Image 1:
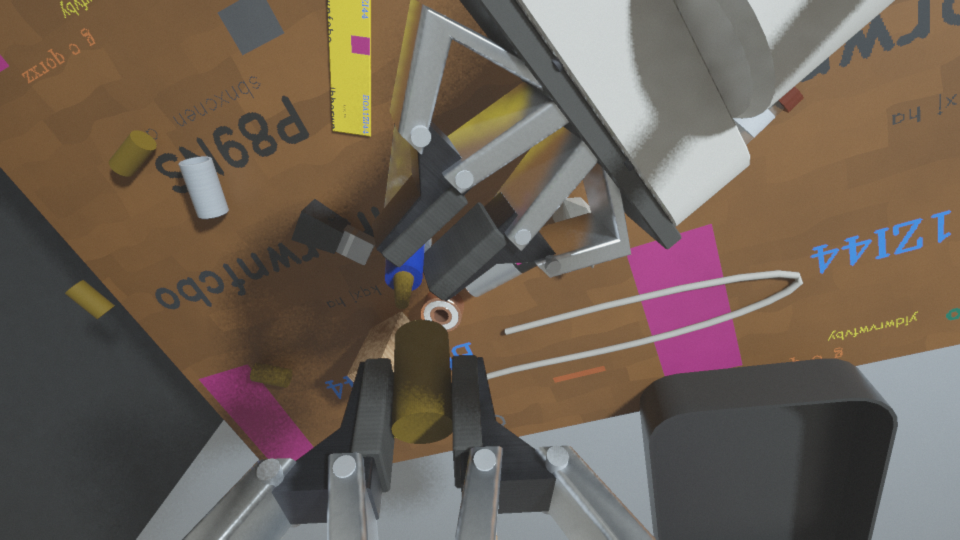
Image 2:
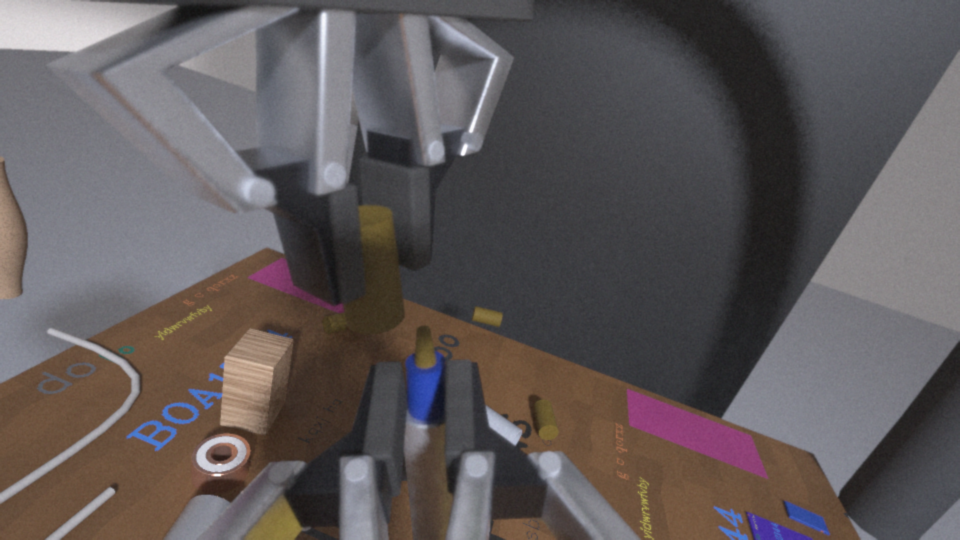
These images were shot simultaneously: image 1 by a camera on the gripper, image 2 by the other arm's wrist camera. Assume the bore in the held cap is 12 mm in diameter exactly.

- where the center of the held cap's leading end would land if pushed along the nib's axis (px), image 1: (421, 335)
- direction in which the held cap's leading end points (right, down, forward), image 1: [-0.10, -0.69, 0.72]
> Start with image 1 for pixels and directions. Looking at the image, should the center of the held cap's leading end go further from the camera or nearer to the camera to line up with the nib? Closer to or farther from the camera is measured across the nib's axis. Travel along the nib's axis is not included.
nearer
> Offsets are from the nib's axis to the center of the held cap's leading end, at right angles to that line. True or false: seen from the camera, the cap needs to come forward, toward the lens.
True
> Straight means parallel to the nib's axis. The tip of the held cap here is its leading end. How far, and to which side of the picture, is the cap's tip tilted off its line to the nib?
2° to the left
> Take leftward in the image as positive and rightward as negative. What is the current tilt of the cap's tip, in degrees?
2°
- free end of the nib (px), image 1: (401, 304)
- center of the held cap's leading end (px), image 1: (421, 336)
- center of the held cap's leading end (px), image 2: (376, 318)
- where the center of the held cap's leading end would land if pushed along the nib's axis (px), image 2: (376, 320)
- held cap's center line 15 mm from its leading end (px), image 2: (367, 267)
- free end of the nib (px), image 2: (423, 329)
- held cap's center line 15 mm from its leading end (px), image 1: (422, 381)
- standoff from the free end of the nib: 0 mm
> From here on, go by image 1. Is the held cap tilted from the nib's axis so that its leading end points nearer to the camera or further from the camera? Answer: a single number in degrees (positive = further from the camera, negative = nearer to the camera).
-1
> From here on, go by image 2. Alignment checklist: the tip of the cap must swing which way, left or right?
left
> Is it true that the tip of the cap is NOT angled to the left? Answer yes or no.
yes
